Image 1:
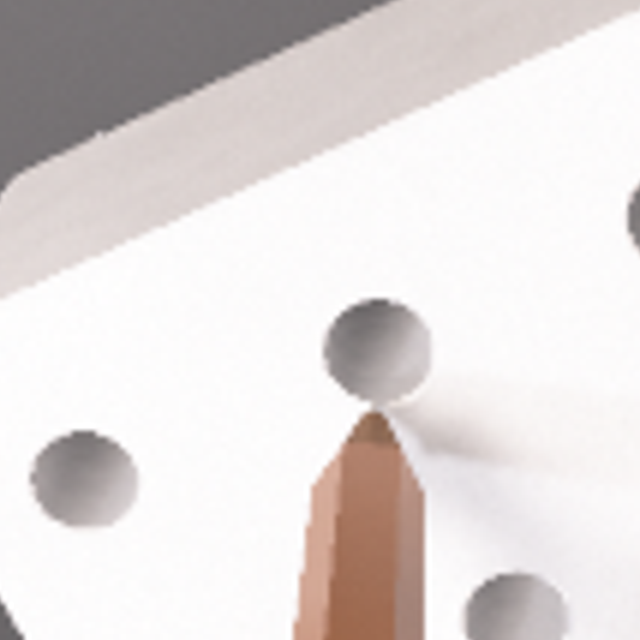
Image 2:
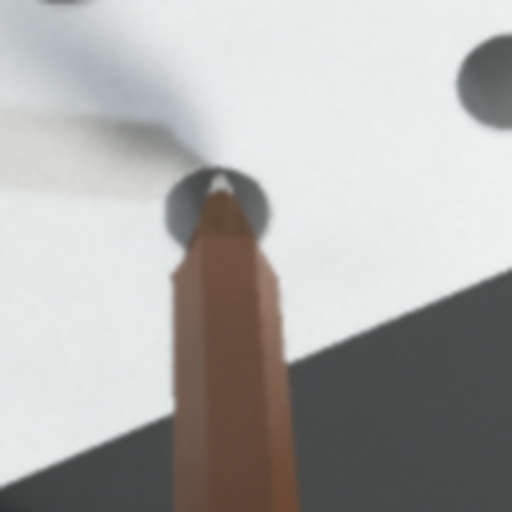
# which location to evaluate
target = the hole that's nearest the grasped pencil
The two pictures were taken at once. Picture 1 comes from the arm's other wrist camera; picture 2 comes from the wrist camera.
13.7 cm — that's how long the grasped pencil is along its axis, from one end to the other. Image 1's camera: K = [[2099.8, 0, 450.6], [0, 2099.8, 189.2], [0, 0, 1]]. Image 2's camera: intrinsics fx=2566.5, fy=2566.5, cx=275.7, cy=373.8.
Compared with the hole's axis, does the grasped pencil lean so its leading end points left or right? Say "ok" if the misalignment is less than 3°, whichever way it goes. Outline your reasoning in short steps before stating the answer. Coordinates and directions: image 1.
Leading end at (373, 406)
30 mm back along its center line: (363, 559)
If it were straight, that would be at (364, 552)
The difference has a component of 0.4 px left
At about 12.57 px/mm, that's 0.4 / 12.57 = 0.0 mm
Its back end leans asin(0.0 / 30) = 0° that way
Answer: ok
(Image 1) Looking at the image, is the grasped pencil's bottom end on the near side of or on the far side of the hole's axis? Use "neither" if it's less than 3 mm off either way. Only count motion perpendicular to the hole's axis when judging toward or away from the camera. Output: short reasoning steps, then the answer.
Image 1: leading end at (373, 406), hole at (379, 353)
Image 2: leading end at (220, 179), hole at (216, 215)
Let g be the gap along the axis, d the offset away from image 1's camera, and s the offset to the right in image 1
s ≈ -0.2 mm
In image 1 it looks 4.9 mm out along the axis: 0.36 g + 0.93 d = 4.9
In image 2 it looks -3.4 mm out along the axis: 0.53 g - 0.85 d - 0.06 s = -3.4
Solving: g = 1.2 mm, d = 4.8 mm
Answer: Far side
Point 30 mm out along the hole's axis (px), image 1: (370, 490)
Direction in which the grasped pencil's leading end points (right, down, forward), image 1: [-0.01, -0.31, 0.95]
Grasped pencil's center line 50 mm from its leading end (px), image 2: (236, 495)
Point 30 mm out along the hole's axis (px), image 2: (224, 397)
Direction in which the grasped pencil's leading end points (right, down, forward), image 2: [-0.04, -0.56, 0.83]
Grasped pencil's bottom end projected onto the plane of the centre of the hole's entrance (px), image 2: (219, 172)
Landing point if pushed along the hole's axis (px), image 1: (374, 400)
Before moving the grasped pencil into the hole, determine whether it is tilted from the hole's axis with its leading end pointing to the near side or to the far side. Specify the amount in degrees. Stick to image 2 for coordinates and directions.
Far side, 1°
